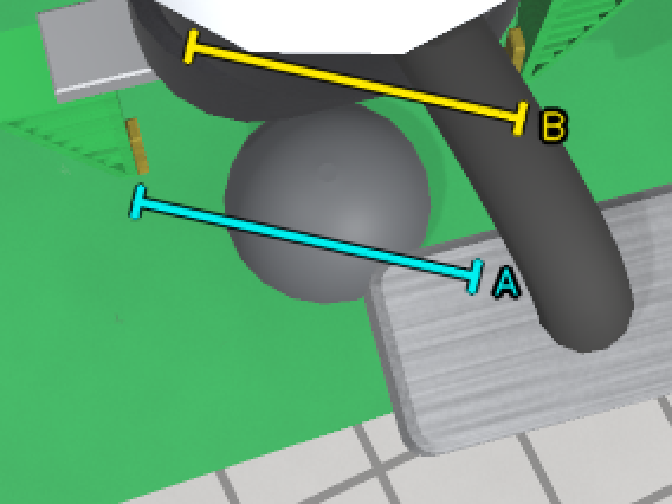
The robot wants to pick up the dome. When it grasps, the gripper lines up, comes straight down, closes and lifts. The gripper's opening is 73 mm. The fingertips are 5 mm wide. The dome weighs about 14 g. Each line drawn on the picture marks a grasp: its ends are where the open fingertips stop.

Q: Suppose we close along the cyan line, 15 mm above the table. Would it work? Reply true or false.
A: false
